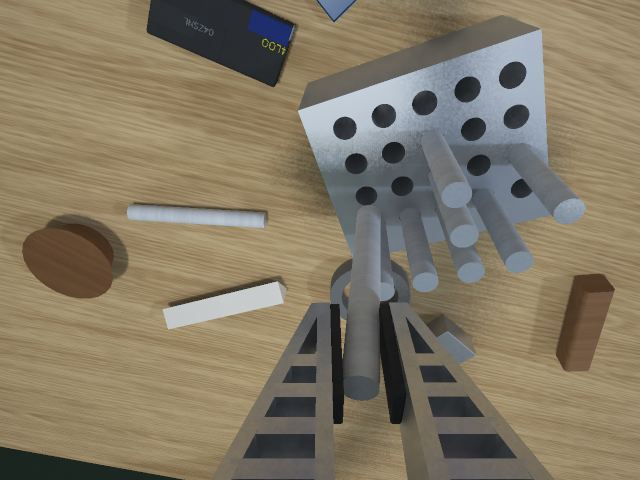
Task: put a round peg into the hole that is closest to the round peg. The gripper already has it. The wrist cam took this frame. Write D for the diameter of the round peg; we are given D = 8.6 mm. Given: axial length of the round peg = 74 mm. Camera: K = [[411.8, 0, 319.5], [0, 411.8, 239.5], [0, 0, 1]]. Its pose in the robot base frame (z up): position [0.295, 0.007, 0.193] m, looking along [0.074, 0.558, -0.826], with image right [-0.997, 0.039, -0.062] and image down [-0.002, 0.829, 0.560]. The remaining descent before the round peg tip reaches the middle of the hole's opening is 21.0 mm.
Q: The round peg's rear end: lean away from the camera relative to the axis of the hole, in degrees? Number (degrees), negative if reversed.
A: 0

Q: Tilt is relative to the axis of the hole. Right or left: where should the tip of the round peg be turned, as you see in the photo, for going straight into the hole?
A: left

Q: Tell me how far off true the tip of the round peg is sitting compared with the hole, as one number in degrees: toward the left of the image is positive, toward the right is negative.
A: -4°

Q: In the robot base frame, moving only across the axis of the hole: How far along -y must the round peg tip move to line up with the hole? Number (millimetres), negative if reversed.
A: -3

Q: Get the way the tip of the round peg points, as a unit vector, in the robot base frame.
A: [-0.06, 0.00, -1.00]

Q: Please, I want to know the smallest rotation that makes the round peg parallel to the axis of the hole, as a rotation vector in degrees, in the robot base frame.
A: [0, -4, 0]

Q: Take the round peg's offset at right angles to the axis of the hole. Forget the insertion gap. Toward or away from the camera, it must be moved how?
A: Away from the camera
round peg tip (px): (368, 215)
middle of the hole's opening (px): (366, 196)
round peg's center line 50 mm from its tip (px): (363, 311)
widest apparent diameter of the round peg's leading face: 24 px
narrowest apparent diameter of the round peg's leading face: 20 px
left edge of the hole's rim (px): (355, 196)
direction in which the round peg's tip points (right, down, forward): [0.12, -0.56, 0.82]
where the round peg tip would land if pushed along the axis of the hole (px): (367, 188)
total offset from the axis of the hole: 3 mm
